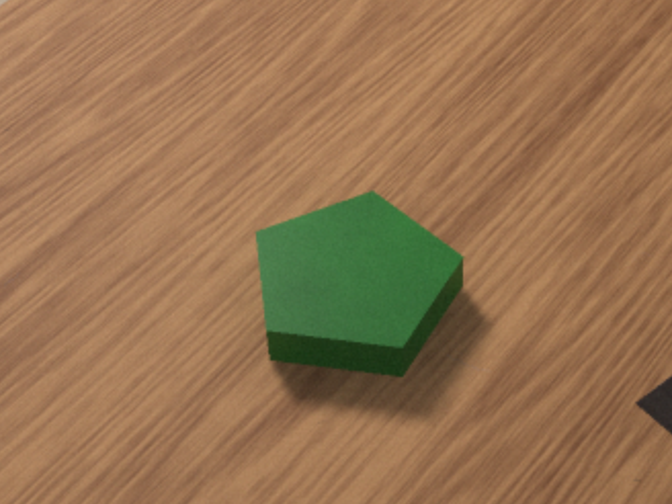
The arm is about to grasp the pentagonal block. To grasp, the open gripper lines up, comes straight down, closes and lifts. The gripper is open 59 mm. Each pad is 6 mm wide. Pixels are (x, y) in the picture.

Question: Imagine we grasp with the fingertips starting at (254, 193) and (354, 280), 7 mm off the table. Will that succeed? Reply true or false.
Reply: false
